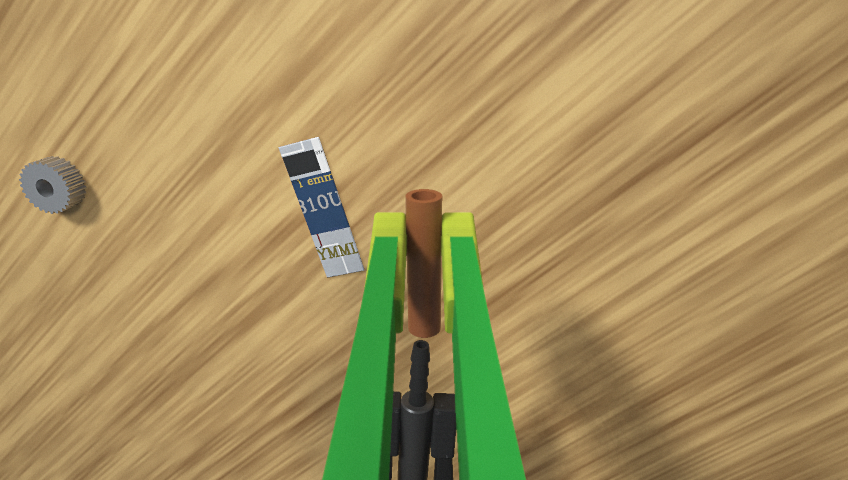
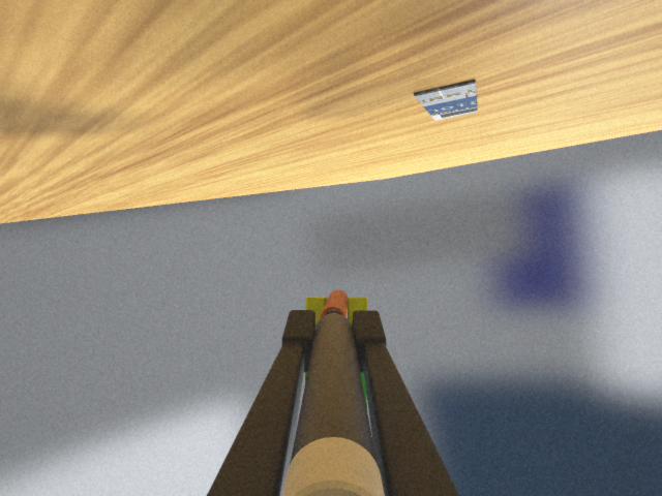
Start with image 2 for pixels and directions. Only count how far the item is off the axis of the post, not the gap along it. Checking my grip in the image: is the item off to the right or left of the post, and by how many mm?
Left, 0.6 mm

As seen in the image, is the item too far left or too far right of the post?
Too far left

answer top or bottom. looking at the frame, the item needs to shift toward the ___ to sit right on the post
top

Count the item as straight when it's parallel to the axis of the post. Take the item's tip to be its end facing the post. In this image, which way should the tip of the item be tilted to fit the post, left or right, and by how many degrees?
Right, 3 degrees

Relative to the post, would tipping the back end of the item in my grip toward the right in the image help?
No

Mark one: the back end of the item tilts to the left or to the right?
right
